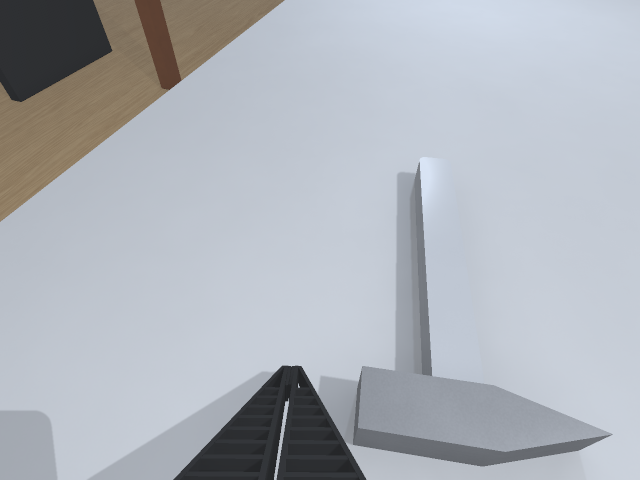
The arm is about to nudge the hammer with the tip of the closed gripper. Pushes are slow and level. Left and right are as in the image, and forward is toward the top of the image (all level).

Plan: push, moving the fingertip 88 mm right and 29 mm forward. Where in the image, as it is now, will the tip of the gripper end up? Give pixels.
(480, 313)

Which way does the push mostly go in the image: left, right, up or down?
right

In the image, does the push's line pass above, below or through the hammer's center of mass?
Above it

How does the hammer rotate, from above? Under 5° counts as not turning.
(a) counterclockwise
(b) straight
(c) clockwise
c

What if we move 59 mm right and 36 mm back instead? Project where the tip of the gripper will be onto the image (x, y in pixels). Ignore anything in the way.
(453, 476)

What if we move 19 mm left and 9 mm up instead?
(242, 362)
